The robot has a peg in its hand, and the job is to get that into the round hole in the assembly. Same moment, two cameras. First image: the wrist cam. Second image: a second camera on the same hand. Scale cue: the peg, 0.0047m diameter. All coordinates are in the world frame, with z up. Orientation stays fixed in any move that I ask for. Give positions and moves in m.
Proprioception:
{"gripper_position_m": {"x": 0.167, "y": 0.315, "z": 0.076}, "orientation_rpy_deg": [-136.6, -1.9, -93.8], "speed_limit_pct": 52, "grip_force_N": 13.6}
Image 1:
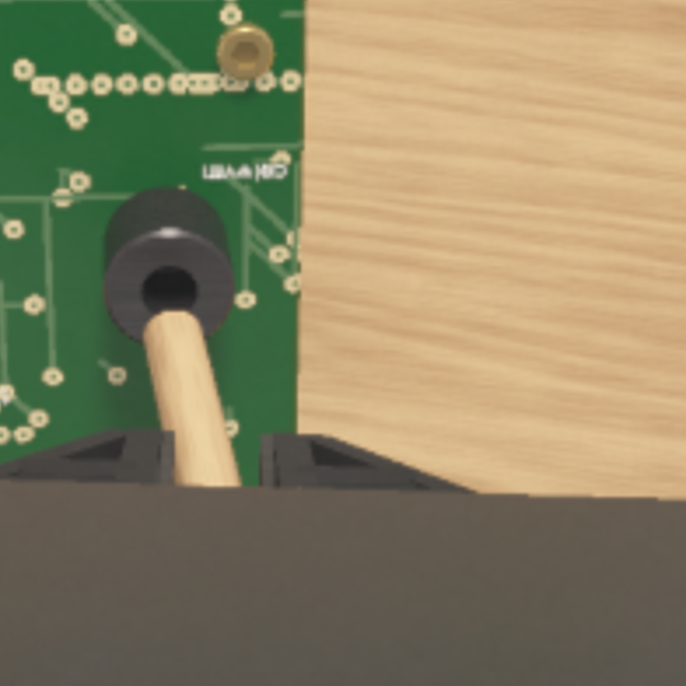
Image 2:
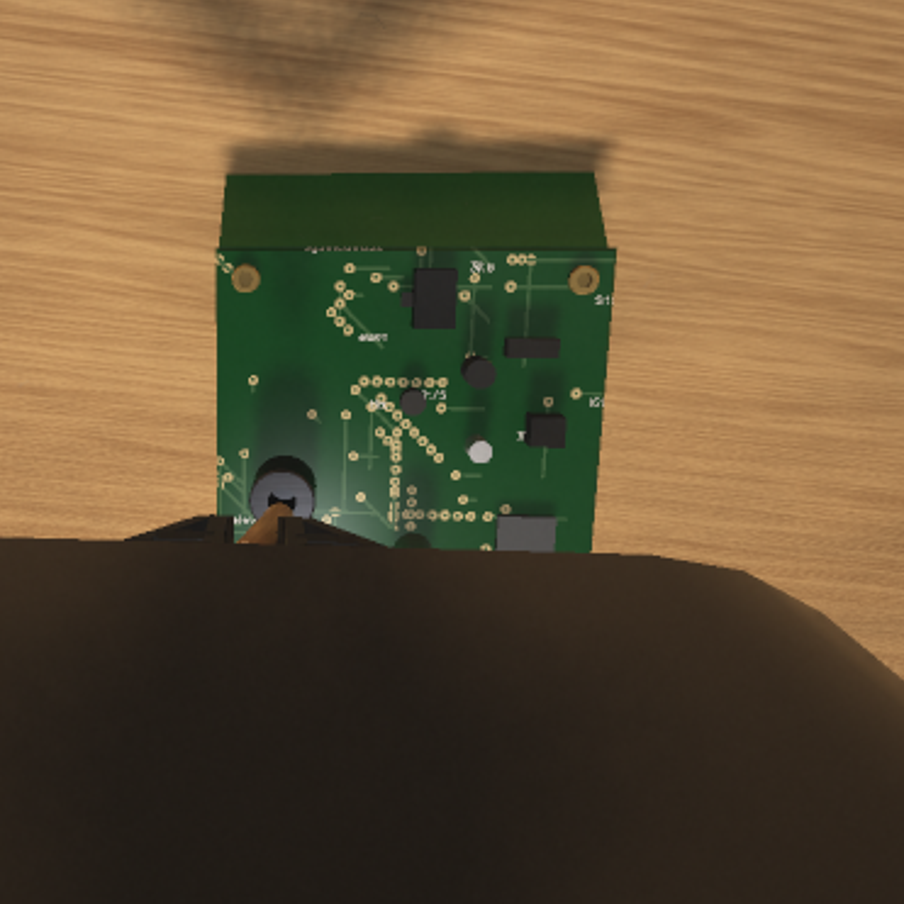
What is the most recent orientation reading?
[-136.6, -1.9, -93.8]
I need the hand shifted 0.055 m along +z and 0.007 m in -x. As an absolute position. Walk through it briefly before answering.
Now at {"x": 0.167, "y": 0.315, "z": 0.076}
Move by {"x": -0.007, "y": 0.000, "z": 0.055}
x: 0.167 - 0.007 = 0.160
y: 0.315 + 0.000 = 0.315
z: 0.076 + 0.055 = 0.131
Answer: {"x": 0.160, "y": 0.315, "z": 0.131}
